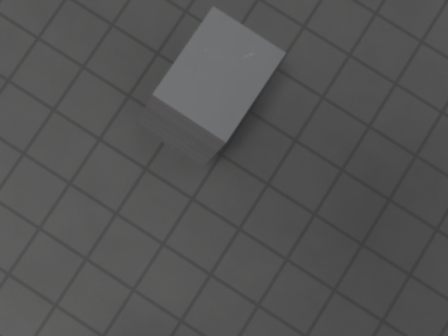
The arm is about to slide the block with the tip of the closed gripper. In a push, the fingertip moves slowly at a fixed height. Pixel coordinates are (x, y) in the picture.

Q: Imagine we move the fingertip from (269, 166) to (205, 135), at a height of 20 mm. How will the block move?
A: It slides, and turns clockwise by about 40° (seen from above).
